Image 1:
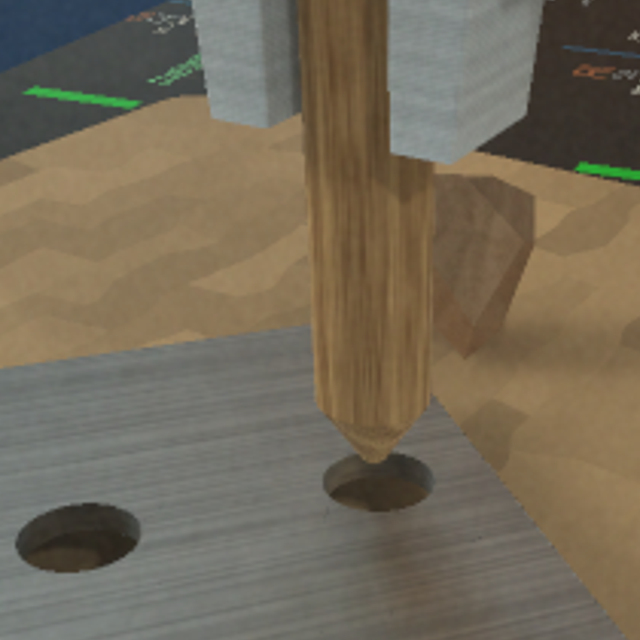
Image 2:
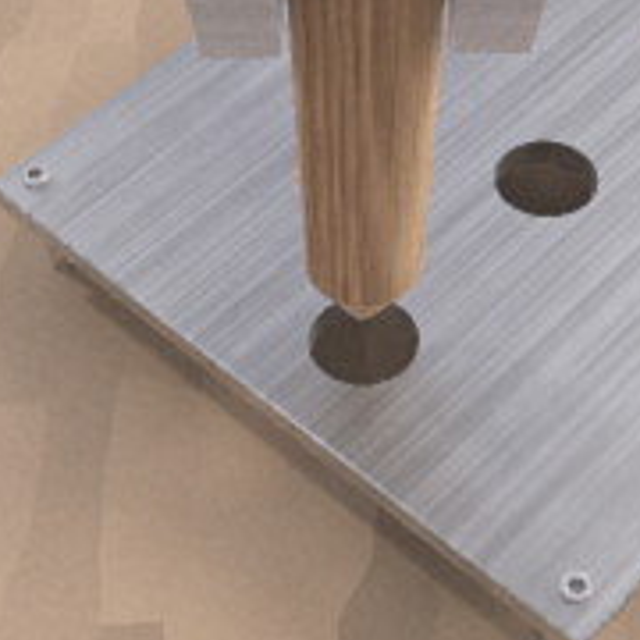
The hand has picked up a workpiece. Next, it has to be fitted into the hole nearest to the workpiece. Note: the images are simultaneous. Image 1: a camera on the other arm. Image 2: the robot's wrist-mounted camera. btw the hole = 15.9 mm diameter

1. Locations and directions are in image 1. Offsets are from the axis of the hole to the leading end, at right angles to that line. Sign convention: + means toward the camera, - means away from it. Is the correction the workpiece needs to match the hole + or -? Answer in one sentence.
The correction is -.

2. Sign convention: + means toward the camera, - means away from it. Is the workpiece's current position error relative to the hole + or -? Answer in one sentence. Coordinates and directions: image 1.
The error is +.

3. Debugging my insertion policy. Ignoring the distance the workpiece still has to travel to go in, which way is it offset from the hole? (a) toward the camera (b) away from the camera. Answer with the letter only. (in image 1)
a
